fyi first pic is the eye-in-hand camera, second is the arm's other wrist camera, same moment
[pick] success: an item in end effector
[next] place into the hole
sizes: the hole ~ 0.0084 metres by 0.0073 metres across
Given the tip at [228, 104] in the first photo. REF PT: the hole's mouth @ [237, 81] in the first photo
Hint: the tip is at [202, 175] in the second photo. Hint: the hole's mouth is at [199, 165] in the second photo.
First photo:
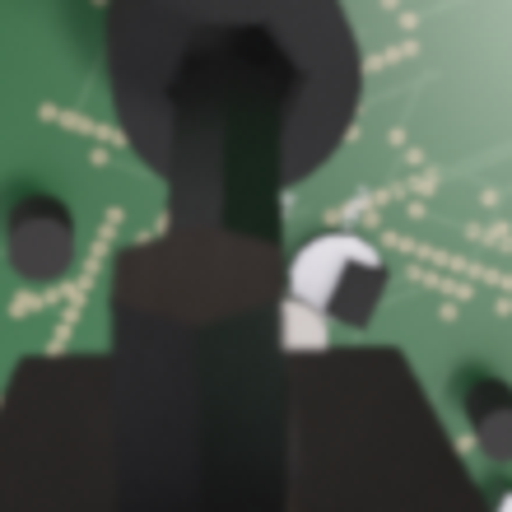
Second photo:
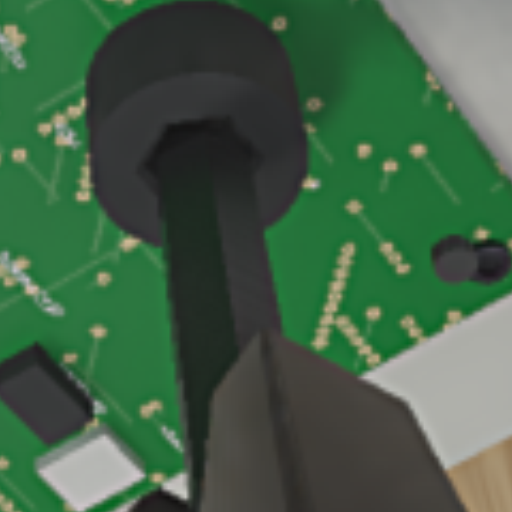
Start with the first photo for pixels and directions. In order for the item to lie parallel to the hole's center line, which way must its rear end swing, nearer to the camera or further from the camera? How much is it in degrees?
3.1 degrees nearer

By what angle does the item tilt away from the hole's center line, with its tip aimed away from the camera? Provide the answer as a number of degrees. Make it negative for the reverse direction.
-3.1

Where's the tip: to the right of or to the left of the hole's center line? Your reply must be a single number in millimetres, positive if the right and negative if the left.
-1

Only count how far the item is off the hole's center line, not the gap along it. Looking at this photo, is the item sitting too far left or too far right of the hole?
It's sitting too far left.

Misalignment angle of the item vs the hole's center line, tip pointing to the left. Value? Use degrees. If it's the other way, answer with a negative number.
-7.3

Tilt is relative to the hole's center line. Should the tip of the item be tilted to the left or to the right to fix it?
The tip should be tilted to the left.
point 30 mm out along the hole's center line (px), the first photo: [293, 277]
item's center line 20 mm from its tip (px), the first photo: [224, 258]
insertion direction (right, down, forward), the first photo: [-0.08, -0.21, 0.97]
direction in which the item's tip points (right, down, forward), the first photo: [0.03, -0.29, 0.96]
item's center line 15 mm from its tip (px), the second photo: [218, 285]
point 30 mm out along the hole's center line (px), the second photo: [239, 454]
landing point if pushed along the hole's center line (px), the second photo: [199, 154]
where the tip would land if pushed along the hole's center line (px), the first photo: [225, 90]
